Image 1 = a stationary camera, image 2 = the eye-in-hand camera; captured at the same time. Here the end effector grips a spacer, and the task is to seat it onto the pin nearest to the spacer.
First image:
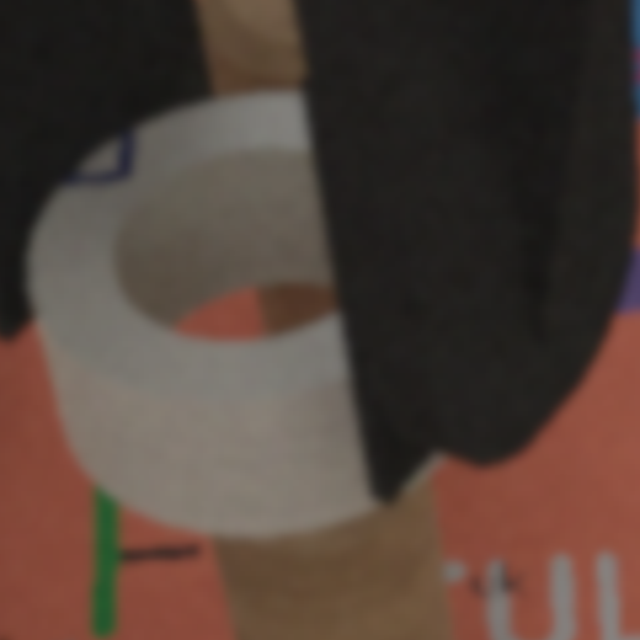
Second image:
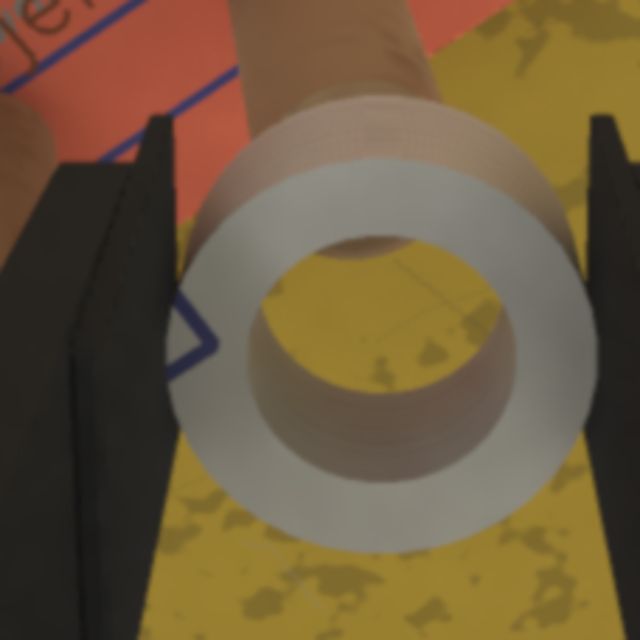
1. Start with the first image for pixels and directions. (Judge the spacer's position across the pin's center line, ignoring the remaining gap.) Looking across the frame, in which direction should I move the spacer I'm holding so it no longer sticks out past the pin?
To the right.
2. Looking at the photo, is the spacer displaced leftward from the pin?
Yes
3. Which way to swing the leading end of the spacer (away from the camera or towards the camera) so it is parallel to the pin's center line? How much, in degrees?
12 deg away
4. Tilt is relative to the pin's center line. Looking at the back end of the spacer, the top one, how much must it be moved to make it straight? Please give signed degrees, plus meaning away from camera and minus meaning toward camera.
-12°
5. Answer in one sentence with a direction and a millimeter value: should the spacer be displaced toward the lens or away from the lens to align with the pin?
It should be displaced 1.2 mm away from the lens.
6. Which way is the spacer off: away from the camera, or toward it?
toward
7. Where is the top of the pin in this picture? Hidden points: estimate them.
[307, 438]
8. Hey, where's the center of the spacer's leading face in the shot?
[277, 377]
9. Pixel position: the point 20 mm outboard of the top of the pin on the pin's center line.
[276, 275]
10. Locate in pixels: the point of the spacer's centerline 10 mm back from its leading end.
[256, 267]
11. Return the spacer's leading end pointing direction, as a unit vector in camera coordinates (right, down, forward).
[0.04, 0.73, 0.68]
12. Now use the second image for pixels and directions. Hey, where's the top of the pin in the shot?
[363, 185]
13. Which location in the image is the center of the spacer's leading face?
[381, 280]
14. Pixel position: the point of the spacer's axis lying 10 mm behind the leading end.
[381, 345]
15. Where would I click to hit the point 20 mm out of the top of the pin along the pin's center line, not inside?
[403, 343]
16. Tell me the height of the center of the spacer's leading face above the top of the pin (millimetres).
10.1
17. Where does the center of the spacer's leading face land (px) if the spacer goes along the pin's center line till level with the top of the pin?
[362, 205]
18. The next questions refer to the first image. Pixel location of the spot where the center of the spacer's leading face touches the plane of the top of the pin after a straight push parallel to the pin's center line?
[293, 457]
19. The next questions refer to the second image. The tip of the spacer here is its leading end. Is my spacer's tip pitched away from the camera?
Yes.
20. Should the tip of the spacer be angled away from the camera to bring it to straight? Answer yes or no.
no
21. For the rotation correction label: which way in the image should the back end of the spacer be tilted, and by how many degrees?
Right, 6°
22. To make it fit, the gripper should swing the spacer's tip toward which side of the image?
Left
